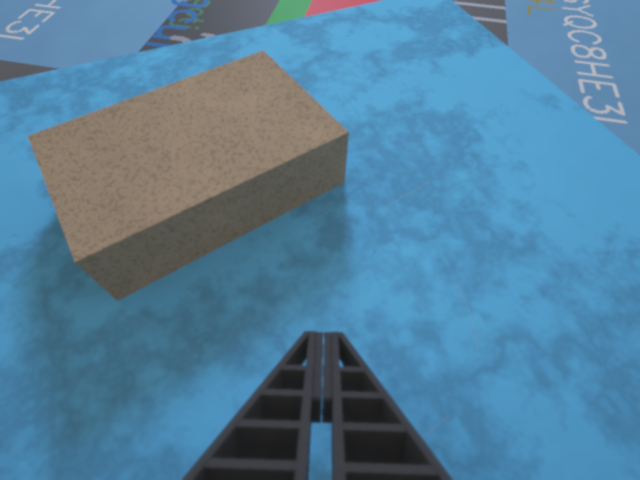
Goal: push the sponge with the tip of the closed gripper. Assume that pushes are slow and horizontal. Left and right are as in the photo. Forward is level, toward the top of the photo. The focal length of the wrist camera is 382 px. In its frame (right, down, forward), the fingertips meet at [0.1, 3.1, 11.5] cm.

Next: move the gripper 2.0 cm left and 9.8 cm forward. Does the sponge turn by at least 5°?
Yes.
